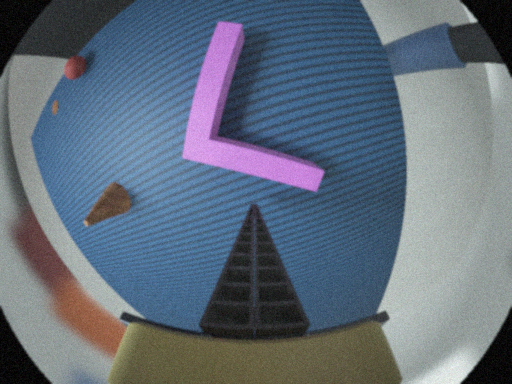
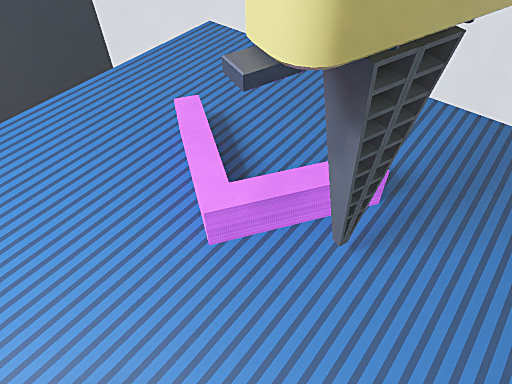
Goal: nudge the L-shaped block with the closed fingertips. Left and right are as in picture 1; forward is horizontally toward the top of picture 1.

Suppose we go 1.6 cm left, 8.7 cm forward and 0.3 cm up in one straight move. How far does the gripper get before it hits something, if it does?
About 3.4 cm
